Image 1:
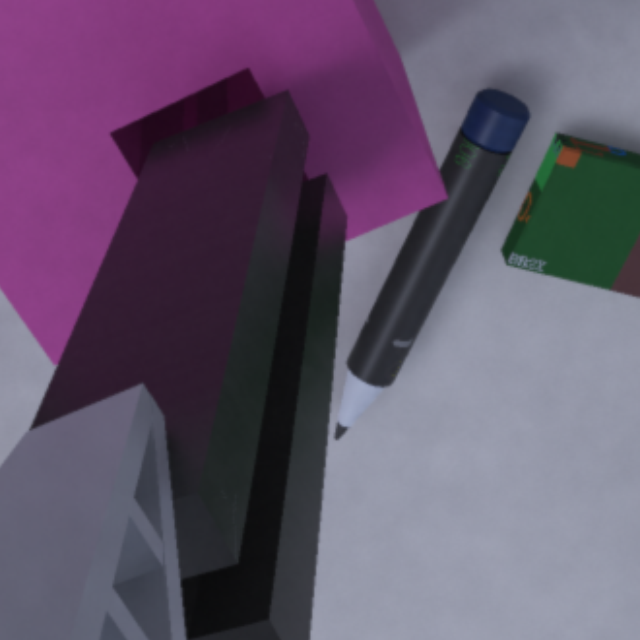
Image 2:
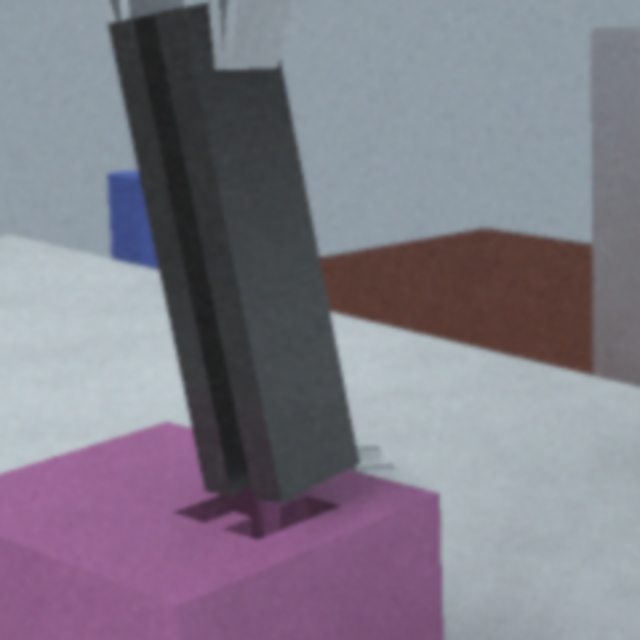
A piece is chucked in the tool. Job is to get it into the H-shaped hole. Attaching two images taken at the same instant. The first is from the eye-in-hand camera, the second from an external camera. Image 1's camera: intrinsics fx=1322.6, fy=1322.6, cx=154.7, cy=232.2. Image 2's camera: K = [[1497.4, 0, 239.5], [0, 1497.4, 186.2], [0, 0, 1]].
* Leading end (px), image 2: [282, 477]
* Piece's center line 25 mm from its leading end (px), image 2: [260, 372]
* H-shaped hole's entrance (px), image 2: [256, 509]
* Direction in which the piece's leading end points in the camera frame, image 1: [0.17, -0.45, 0.88]
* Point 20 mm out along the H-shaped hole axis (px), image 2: [253, 423]

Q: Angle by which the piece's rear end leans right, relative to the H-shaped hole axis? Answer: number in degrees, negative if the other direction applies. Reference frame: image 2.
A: -9

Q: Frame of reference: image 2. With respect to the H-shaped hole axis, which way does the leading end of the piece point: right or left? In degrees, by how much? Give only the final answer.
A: 9 deg right

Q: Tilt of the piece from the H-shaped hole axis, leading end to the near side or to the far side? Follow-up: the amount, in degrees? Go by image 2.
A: 1 deg to the near side

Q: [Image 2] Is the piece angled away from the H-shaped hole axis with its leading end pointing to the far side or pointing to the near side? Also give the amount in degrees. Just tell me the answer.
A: 1 deg to the near side
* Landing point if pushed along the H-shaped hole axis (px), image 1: [249, 162]
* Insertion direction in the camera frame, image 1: [0.03, -0.51, 0.86]
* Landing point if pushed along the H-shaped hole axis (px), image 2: [283, 505]
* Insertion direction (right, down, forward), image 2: [0.04, 0.99, 0.13]

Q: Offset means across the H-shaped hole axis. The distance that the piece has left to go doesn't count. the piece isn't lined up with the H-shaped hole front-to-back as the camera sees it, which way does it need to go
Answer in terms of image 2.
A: forward, toward the camera
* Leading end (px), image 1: [250, 180]
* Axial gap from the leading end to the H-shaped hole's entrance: 6 mm

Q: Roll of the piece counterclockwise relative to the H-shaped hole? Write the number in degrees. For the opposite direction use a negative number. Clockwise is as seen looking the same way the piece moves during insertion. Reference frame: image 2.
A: -1

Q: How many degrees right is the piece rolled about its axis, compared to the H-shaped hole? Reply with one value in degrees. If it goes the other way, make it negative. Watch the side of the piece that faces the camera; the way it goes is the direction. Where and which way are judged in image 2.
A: -1
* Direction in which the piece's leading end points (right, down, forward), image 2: [0.20, 0.97, 0.11]
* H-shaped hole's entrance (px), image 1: [213, 162]

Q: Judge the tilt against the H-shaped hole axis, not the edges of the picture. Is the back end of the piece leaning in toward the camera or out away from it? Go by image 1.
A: toward

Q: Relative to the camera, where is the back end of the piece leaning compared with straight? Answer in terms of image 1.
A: Toward the camera

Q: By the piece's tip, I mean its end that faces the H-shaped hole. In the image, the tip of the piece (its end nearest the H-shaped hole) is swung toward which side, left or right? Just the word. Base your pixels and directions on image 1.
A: right
